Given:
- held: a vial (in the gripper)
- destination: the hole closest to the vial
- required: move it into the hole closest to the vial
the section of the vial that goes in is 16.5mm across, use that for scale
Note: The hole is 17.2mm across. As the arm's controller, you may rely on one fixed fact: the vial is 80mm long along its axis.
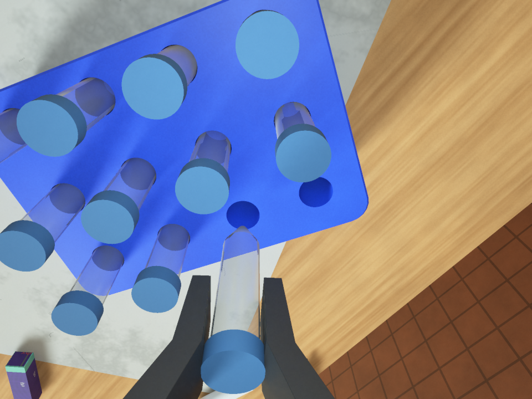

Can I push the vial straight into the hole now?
Yes. It's lined up and straight, so push it straight in.

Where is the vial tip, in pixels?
(242, 229)

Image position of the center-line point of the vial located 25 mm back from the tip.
(240, 260)

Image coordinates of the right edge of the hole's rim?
(259, 216)

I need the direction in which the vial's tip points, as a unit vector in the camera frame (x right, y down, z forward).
[-0.02, -0.47, 0.88]

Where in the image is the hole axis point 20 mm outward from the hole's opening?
(241, 237)

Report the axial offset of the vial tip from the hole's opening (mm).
13.7

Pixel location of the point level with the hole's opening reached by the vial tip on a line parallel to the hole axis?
(243, 215)
